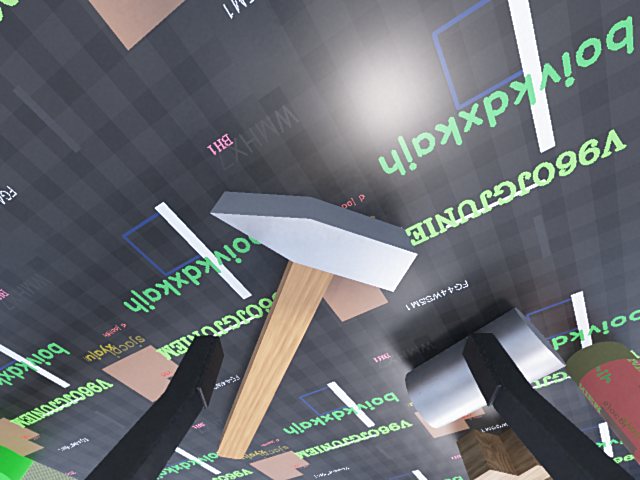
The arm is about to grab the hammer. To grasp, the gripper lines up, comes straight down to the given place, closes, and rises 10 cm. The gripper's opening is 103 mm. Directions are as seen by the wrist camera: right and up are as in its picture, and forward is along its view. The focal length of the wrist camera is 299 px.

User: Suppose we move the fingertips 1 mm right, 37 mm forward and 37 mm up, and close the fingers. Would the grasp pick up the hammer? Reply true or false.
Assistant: true

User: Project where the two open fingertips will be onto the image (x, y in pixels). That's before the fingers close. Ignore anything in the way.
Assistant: (246, 254) and (434, 253)

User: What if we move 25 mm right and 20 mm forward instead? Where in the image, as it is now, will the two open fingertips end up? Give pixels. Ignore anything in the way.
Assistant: (287, 331) and (497, 329)

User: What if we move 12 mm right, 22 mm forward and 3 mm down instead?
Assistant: (260, 336) and (467, 334)

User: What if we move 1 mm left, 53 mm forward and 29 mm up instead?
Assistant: (248, 265) and (419, 264)
